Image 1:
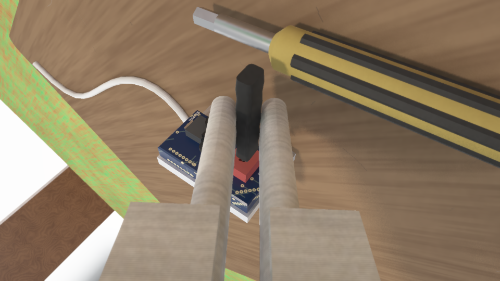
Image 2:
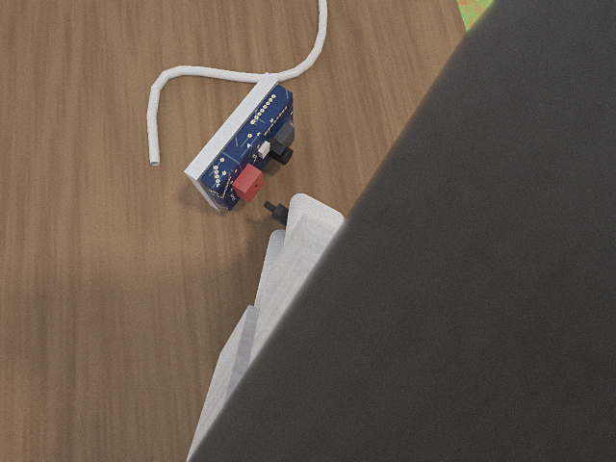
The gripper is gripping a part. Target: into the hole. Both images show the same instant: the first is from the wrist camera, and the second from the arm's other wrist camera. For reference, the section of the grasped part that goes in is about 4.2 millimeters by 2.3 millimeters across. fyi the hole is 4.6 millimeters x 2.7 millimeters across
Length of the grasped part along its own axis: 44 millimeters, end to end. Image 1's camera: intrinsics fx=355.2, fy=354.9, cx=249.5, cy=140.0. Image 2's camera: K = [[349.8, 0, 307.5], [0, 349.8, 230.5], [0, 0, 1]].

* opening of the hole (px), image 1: [244, 157]
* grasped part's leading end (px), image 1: [246, 158]
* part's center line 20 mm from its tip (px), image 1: [248, 126]
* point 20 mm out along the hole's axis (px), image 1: [244, 128]
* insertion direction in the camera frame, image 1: [-0.03, 0.58, 0.81]
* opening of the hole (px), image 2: [255, 188]
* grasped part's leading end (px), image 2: [265, 204]
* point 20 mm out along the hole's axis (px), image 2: [296, 215]
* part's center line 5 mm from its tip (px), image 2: [275, 211]
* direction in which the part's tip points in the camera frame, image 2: [-0.83, -0.55, 0.11]
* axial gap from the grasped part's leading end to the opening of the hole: 8.3 mm
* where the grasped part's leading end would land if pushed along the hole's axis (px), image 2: [248, 192]
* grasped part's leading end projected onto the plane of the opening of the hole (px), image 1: [246, 169]

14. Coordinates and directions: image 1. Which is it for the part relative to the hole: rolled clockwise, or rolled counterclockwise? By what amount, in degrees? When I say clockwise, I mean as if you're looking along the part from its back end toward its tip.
Can't tell exactly from this view: probably between 2° clockwise and 26° counterclockwise. A closer look or another angle would help.

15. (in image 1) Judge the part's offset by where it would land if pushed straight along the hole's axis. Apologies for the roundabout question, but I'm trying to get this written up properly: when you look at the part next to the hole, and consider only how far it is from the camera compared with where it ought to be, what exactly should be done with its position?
Move it farther from the camera

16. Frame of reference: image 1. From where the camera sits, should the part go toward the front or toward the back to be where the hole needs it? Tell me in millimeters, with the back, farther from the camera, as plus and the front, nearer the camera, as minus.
+5.5 mm

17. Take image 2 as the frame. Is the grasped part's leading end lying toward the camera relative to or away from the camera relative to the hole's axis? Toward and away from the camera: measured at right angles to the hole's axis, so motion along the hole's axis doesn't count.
toward

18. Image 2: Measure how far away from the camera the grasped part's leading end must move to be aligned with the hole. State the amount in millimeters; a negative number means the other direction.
4.7
